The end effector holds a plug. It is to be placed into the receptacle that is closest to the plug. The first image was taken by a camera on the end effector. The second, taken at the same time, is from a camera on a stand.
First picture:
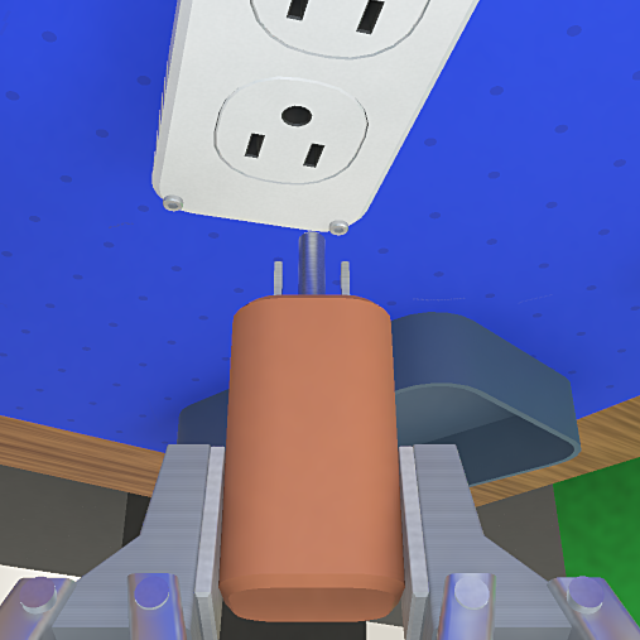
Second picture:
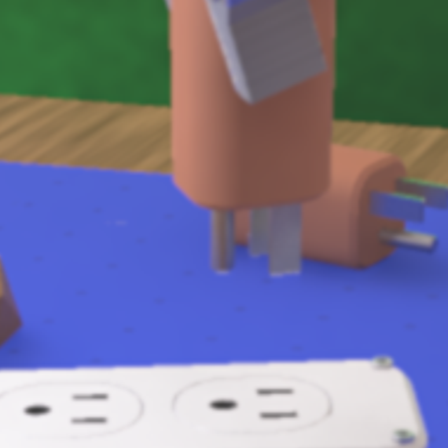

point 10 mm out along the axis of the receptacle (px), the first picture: (289, 173)
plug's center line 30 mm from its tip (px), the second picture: (251, 122)
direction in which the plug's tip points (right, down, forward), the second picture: [0.07, 0.88, 0.47]
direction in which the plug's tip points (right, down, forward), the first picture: [0.00, -0.85, 0.52]
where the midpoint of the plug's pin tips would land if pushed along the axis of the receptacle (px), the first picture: (311, 138)
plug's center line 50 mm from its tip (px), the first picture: (311, 519)
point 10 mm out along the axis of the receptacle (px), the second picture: (252, 359)
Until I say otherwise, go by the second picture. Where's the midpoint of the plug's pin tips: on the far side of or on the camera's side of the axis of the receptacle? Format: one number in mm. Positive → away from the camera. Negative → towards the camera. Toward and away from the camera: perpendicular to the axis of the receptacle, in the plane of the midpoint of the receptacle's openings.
+4.5
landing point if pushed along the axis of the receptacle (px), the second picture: (249, 395)
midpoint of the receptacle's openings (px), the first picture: (290, 135)
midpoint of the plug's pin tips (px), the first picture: (311, 254)
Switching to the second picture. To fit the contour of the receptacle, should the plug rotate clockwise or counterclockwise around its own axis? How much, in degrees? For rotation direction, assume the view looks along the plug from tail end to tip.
clockwise, 14°
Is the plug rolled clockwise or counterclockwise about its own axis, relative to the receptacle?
counterclockwise
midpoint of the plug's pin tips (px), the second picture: (250, 266)
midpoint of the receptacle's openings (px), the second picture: (251, 403)
